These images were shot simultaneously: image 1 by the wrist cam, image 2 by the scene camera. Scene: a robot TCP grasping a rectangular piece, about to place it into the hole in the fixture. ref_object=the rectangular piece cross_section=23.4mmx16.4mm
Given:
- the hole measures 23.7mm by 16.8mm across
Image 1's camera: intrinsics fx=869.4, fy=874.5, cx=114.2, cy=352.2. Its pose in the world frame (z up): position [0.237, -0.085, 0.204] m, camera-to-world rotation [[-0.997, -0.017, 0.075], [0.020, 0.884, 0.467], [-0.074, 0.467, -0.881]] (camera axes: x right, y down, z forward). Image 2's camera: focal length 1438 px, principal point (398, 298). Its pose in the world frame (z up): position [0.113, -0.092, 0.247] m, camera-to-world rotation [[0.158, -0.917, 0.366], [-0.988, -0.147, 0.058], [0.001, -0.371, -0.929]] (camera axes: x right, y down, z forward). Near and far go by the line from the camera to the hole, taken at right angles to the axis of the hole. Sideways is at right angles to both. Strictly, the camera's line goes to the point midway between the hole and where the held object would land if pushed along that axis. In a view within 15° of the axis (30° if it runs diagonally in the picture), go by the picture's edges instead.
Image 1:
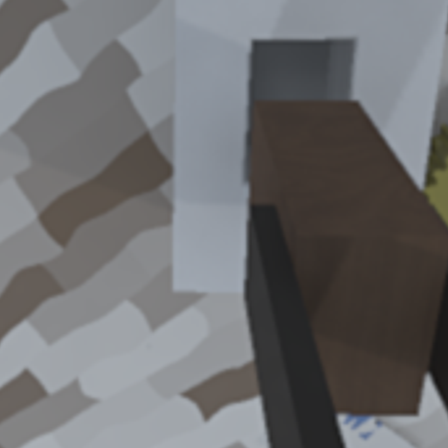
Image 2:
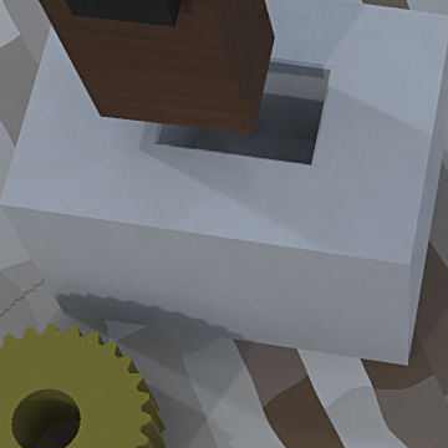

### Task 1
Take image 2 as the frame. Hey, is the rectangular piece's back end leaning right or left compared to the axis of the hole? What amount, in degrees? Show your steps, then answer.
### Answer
Leading end at (188, 76)
10 mm back along its center line: (174, 41)
If it were straight, that would be at (178, 40)
The difference has a component of 4.4 px left
At about 7.03 px/mm, that's 4.4 / 7.03 = 0.6 mm
Its back end leans asin(0.6 / 10) = 3° that way, so its leading end points right
=> Left, 3°

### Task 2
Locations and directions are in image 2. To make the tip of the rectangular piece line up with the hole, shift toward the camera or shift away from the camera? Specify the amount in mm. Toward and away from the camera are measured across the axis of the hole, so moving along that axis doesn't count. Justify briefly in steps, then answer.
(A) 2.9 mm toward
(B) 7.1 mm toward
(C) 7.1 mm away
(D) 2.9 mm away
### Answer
Image 2: leading end at (188, 76), hole at (244, 104)
Image 1: leading end at (299, 171), hole at (298, 113)
Let g be the gap along the axis, d the offset away from image 2's camera, and s the offset to the right in image 2
s ≈ -7.4 mm
In image 2 it looks 5.6 mm out along the axis: 0.5 g + 0.87 d + 0.03 s = 5.6
In image 1 it looks -3.8 mm across the axis (right is positive): -0.99 d + 0.12 s = -3.8
Solving: g = 6.5 mm, d = 2.9 mm
=> A

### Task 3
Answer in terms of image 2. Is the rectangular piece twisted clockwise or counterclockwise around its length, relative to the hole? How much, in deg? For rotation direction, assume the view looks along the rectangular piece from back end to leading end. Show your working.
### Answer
Across its leading end, its midline runs from (112, 68) to (264, 85)
Matched to the hole, that would run from (112, 68) to (264, 85)
So it's rolled about 0°
=> 0°
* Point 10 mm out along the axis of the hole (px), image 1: (305, 128)
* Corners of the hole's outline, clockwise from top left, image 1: (251, 40), (356, 38), (341, 182), (244, 182)
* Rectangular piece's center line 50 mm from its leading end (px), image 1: (355, 316)
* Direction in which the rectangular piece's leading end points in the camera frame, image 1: [0.05, -0.52, 0.85]
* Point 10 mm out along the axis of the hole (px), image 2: (238, 70)
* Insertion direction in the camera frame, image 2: [0.00, 0.37, 0.93]
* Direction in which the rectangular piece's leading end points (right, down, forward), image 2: [0.06, 0.36, 0.93]
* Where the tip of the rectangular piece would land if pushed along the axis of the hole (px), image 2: (193, 98)
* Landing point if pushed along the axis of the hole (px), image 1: (295, 160)

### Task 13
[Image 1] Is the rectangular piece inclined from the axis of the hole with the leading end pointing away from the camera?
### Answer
No
